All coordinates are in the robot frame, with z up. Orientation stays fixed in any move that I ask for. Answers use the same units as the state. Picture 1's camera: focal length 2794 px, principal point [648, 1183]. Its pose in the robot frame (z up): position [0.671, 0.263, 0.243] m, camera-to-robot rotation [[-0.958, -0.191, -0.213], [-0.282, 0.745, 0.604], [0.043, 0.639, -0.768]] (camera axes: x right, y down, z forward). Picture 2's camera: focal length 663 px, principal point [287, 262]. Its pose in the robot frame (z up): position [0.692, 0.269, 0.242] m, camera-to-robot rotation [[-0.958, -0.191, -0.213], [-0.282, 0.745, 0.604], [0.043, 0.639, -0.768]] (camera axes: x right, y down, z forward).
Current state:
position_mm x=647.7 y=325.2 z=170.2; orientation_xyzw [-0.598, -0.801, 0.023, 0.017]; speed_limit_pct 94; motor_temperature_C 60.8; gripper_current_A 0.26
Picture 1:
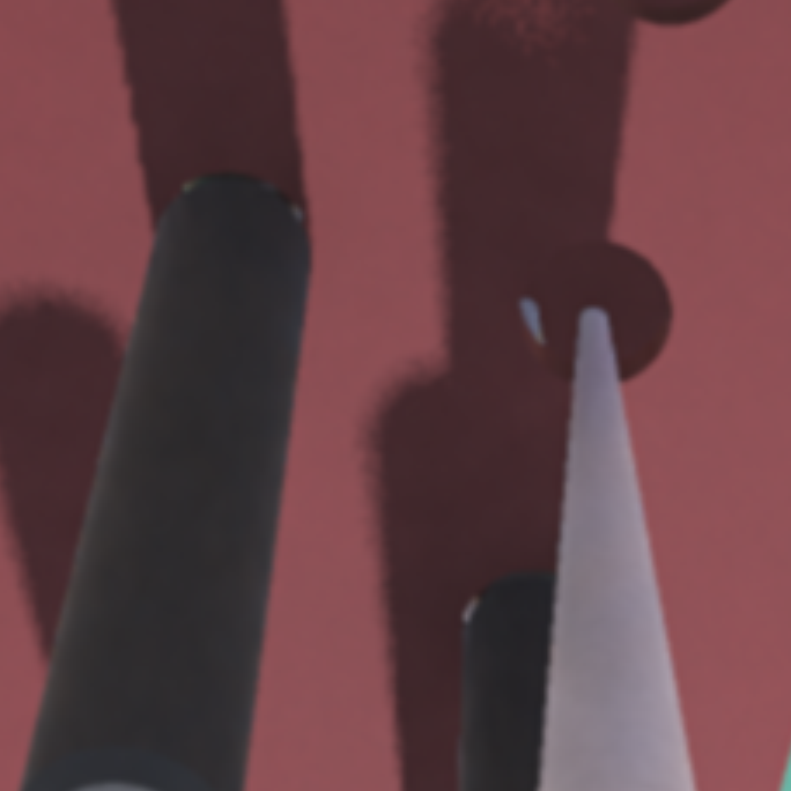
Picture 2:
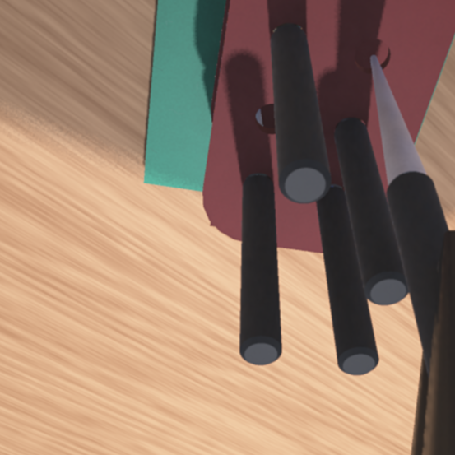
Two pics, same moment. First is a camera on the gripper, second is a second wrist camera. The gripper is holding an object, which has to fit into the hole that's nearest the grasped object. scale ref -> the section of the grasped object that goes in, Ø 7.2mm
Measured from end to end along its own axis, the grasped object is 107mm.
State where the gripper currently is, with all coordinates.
x=647.7 y=325.2 z=170.2
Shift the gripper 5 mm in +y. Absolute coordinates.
x=647.7 y=330.2 z=170.2
